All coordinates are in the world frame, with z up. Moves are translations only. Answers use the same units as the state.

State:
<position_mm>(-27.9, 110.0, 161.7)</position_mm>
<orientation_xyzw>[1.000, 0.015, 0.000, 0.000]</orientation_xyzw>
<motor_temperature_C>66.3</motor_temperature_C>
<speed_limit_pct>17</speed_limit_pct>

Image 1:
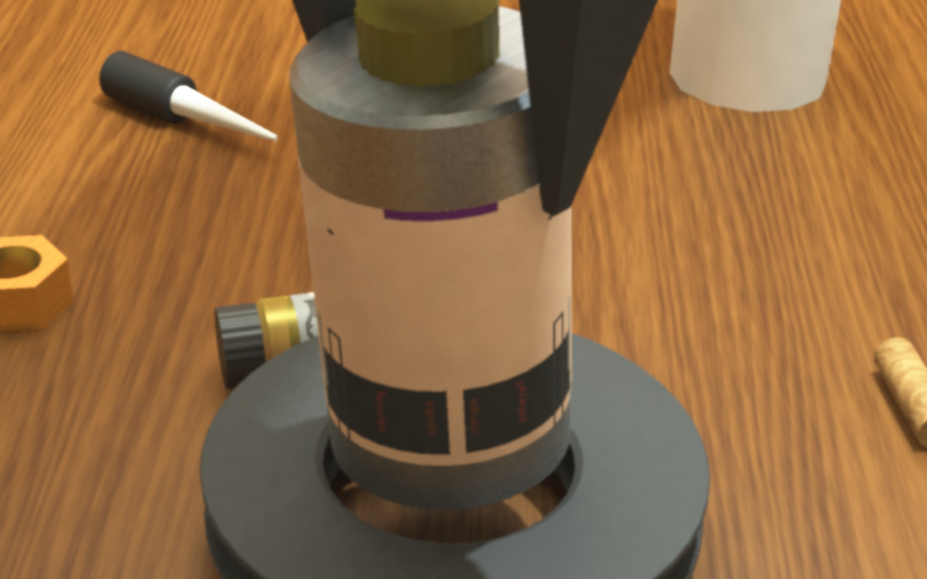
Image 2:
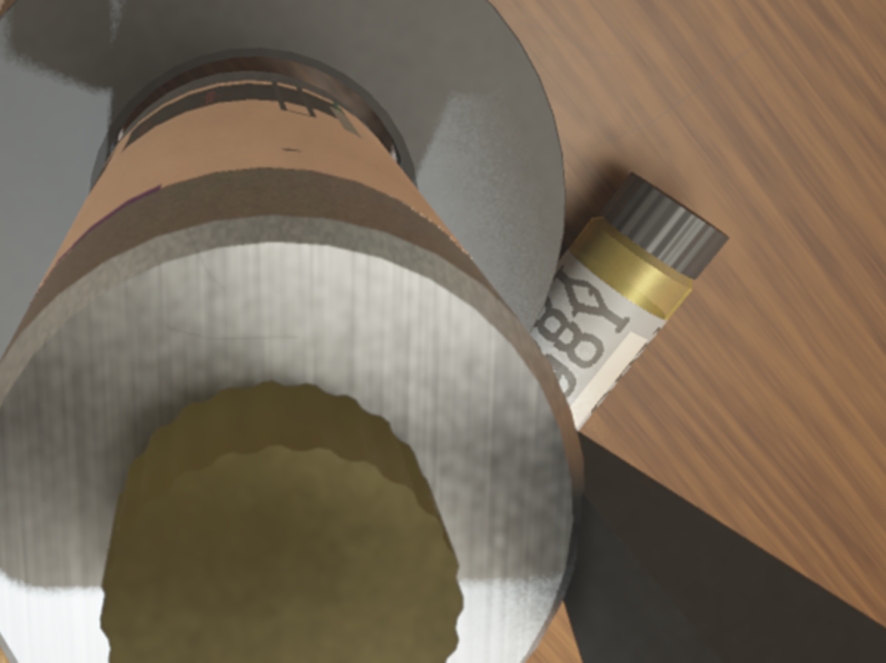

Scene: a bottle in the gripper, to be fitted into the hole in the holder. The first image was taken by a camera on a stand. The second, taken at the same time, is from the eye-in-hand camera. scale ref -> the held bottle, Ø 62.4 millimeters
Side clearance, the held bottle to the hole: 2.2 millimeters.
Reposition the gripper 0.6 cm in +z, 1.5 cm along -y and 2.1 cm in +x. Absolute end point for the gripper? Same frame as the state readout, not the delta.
(-6.9, 95.0, 167.7)
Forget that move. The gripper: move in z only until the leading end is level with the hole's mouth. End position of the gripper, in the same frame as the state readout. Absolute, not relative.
(-27.9, 110.0, 154.6)
